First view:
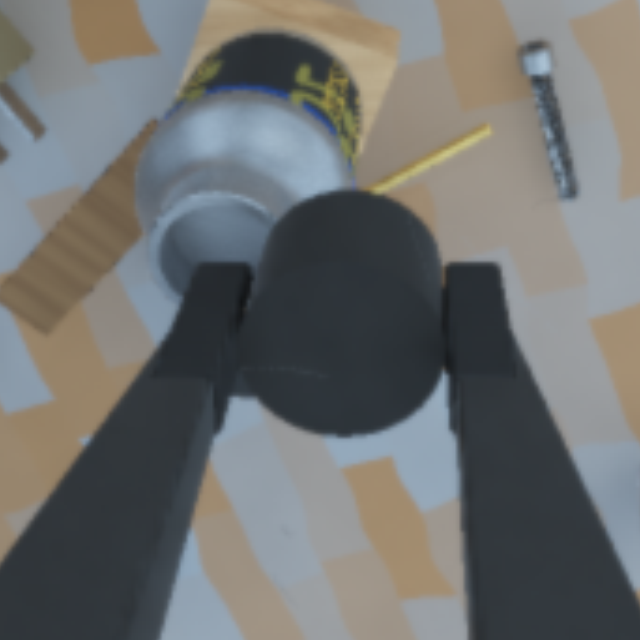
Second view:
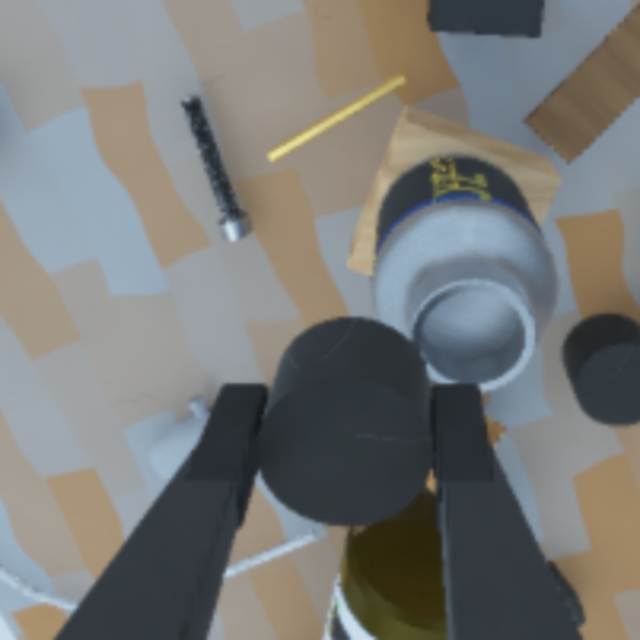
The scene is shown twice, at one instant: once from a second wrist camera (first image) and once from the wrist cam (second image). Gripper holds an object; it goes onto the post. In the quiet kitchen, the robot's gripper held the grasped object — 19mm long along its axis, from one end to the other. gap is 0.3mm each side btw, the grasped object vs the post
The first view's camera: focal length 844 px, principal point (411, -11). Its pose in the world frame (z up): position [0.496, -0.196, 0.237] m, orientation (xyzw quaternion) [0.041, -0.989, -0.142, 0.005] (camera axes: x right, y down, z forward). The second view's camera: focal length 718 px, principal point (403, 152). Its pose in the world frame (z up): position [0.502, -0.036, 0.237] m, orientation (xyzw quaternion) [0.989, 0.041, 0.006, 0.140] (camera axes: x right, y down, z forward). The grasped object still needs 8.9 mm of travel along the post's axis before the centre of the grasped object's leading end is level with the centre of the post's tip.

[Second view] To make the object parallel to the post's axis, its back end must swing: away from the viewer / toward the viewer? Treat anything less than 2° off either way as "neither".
neither
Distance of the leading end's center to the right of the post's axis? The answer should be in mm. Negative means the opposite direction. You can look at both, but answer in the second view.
-23
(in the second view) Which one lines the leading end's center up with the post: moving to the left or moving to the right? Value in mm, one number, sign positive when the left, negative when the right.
-23
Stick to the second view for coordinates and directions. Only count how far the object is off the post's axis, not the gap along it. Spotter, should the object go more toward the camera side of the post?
Yes
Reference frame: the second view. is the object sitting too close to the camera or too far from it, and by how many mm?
too far from the camera, 4 mm
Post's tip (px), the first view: (219, 259)
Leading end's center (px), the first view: (351, 268)
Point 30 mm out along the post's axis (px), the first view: (171, 388)
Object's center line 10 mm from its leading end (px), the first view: (346, 309)
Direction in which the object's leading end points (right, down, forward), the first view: [0.00, -0.28, 0.96]
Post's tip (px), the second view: (473, 339)
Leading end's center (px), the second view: (352, 384)
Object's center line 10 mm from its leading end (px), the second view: (348, 418)
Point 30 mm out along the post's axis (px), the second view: (491, 439)
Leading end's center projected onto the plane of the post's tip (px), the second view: (355, 358)
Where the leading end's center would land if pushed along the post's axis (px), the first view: (354, 237)
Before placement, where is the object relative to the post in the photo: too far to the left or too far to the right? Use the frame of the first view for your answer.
It's too far to the right.
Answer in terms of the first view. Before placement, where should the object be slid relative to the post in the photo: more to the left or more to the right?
It should be slid more to the left.
